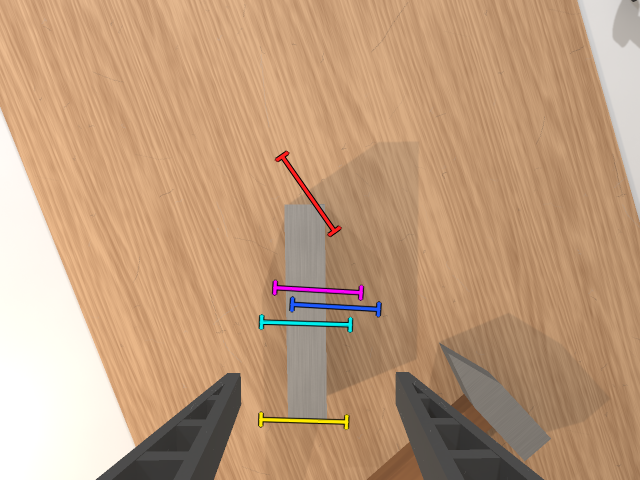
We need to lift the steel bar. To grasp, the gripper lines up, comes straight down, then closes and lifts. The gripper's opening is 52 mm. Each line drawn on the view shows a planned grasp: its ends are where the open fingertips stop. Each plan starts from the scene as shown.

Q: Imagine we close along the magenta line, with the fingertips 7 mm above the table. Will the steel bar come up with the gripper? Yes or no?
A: Yes

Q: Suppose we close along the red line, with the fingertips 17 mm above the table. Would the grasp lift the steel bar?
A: No

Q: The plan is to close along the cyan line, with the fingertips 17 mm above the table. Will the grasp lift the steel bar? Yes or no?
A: Yes
